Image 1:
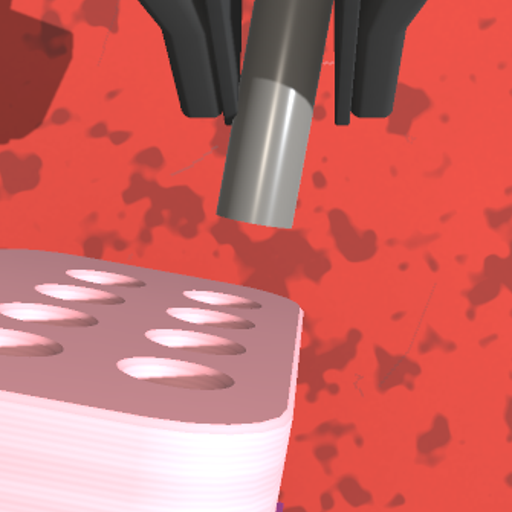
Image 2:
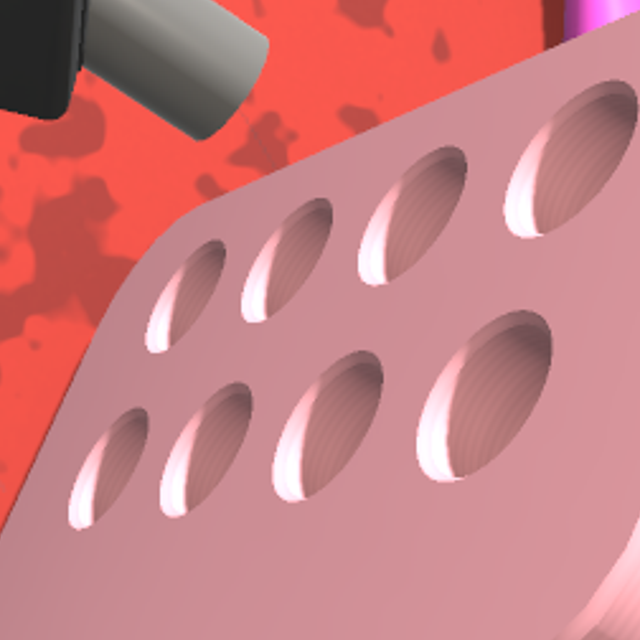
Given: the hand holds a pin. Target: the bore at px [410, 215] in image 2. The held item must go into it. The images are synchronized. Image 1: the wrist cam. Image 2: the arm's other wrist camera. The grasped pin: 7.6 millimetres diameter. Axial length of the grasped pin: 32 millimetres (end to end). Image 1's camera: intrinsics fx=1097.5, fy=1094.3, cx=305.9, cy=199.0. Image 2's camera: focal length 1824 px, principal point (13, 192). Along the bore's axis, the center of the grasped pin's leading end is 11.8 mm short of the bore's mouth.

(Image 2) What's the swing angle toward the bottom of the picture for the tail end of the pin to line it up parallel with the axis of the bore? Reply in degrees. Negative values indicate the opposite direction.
0

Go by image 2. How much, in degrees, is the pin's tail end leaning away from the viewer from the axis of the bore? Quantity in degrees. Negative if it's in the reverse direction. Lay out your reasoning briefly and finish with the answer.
If it were straight, the pin would be seen about 73° from end-on
It's seen about 73° from end-on
Its tail end leans 73 - 73 = 0°
=> 0

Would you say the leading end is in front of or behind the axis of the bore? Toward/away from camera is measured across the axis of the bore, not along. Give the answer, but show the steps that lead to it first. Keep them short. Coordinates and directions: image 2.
Image 2: leading end at (229, 88), bore at (410, 215)
Image 1: leading end at (253, 220), bore at (195, 341)
Let g be the gap along the axis, d the offset away from image 2's camera, and s the offset downward in image 2
s ≈ -0.3 mm
In image 2 it looks 13.1 mm out along the axis: 0.92 g + 0.4 d = 13.1
In image 1 it looks 3.5 mm across the axis (right is positive): 0.56 d - 0.83 s = 3.5
Solving: g = 11.7 mm, d = 5.8 mm
=> behind
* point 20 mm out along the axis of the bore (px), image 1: (233, 131)
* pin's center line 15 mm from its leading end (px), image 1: (281, 69)
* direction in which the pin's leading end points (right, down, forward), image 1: [-0.18, 0.98, 0.05]
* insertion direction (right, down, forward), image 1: [-0.18, 0.98, 0.05]
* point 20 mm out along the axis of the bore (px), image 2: (136, 31)
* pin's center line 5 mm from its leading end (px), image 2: (163, 44)
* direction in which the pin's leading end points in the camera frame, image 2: [0.82, 0.52, 0.22]
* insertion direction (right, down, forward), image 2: [0.82, 0.52, 0.23]
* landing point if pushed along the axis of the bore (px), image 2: (381, 190)
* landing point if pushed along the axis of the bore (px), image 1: (232, 338)

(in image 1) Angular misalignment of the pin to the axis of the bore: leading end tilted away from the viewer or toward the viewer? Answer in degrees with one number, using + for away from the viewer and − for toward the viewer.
0
